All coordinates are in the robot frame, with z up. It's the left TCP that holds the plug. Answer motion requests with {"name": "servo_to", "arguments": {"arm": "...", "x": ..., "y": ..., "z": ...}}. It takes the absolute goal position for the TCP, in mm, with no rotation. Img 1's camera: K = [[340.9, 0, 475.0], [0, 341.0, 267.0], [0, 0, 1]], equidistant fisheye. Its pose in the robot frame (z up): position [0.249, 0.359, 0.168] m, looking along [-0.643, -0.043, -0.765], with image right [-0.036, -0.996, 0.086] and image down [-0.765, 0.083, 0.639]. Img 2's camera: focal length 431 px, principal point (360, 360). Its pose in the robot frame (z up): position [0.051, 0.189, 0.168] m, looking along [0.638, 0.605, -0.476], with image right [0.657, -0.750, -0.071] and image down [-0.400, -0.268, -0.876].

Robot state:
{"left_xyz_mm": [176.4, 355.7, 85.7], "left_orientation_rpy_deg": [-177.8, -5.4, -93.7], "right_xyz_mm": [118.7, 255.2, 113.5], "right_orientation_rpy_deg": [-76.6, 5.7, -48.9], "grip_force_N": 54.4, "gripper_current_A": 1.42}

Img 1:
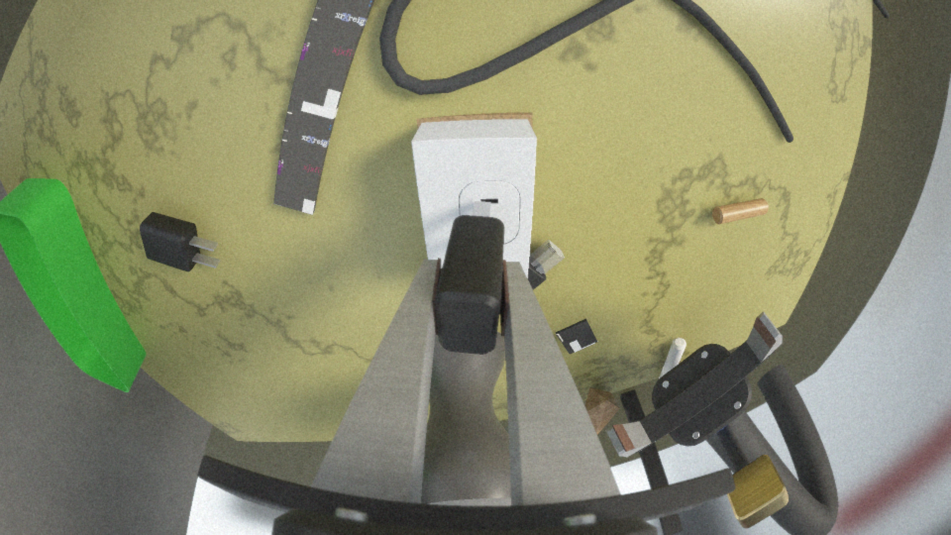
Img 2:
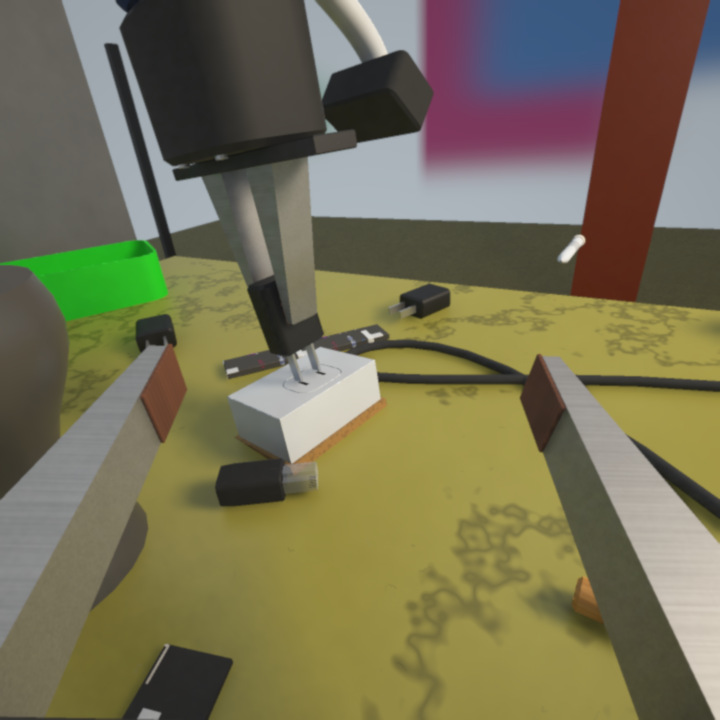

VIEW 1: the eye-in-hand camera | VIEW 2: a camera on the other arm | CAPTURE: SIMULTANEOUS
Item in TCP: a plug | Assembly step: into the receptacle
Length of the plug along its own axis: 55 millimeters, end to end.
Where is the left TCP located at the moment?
[176.4, 355.7, 85.7]
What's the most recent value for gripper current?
1.42 A
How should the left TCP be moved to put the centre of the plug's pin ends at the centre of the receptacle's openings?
{"name": "servo_to", "arguments": {"arm": "left", "x": 176.3, "y": 352.6, "z": 85.2}}
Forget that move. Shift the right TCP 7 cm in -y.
{"name": "servo_to", "arguments": {"arm": "right", "x": 118.7, "y": 185.2, "z": 113.5}}
